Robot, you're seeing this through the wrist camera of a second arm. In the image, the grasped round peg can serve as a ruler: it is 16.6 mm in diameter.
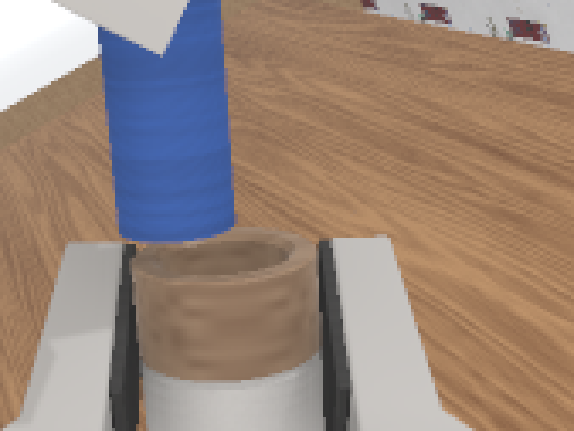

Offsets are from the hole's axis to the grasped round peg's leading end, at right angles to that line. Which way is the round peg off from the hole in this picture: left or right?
left
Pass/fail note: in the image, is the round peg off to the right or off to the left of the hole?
Off to the left
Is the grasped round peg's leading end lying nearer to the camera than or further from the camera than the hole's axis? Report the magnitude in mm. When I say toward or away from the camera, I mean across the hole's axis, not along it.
nearer, 1.8 mm
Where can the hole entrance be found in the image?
[223, 252]
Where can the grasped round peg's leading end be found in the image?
[177, 226]
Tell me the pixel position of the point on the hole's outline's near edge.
[226, 272]
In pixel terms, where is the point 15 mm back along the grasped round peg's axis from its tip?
[168, 121]
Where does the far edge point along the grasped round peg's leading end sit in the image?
[177, 211]
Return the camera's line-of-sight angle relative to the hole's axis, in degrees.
73°
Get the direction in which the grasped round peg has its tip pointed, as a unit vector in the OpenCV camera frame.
[0.07, 0.95, 0.29]
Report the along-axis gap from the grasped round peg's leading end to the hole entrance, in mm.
5.0 mm
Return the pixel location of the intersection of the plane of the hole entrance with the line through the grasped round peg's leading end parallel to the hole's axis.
[180, 259]
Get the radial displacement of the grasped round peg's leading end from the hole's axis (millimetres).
6.5 mm
